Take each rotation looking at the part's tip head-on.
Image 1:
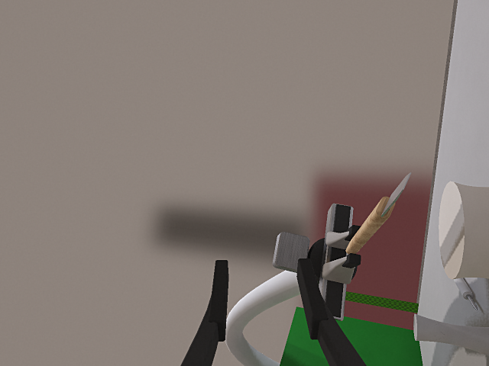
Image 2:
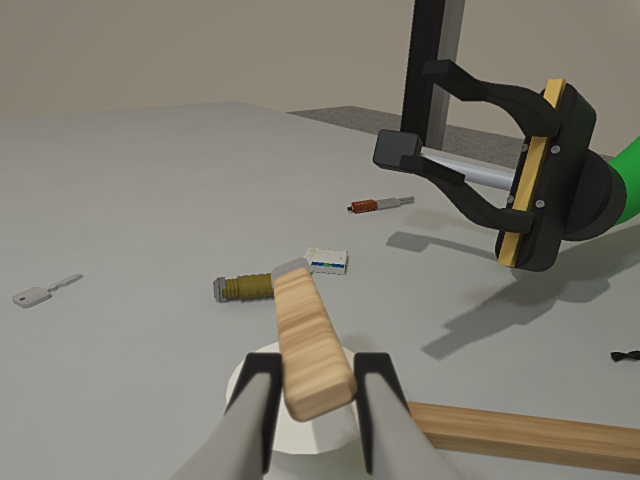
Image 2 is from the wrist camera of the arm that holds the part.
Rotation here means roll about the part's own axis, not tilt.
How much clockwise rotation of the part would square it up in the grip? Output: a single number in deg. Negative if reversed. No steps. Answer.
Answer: -21
